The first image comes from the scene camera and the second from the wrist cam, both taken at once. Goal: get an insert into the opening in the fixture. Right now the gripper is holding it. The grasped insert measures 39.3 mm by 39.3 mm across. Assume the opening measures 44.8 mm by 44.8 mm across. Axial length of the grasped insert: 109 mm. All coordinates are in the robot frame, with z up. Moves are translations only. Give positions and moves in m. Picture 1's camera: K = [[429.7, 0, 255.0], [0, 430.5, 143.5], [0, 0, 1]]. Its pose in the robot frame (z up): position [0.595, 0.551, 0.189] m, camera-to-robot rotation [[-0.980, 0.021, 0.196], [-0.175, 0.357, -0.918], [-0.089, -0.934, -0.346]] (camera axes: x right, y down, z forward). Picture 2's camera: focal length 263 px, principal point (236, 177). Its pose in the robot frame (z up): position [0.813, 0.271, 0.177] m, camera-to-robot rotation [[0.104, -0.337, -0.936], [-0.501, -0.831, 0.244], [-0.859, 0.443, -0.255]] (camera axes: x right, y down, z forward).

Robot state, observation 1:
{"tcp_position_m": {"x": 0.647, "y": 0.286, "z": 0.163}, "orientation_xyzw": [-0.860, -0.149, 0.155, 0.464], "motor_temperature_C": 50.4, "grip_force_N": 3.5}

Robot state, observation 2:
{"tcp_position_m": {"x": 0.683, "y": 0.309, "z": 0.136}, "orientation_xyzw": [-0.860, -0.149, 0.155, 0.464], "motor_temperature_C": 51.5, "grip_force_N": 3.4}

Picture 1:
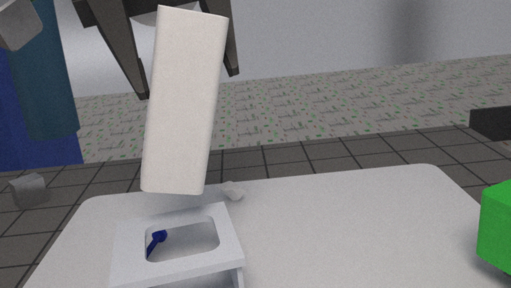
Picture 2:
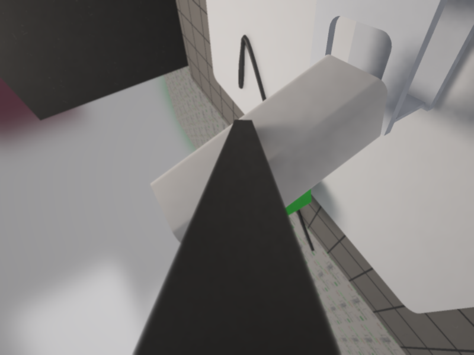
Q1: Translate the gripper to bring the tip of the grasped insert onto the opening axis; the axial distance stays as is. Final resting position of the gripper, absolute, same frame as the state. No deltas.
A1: {"x": 0.672, "y": 0.333, "z": 0.136}
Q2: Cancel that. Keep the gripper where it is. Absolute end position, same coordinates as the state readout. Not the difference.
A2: {"x": 0.683, "y": 0.309, "z": 0.136}
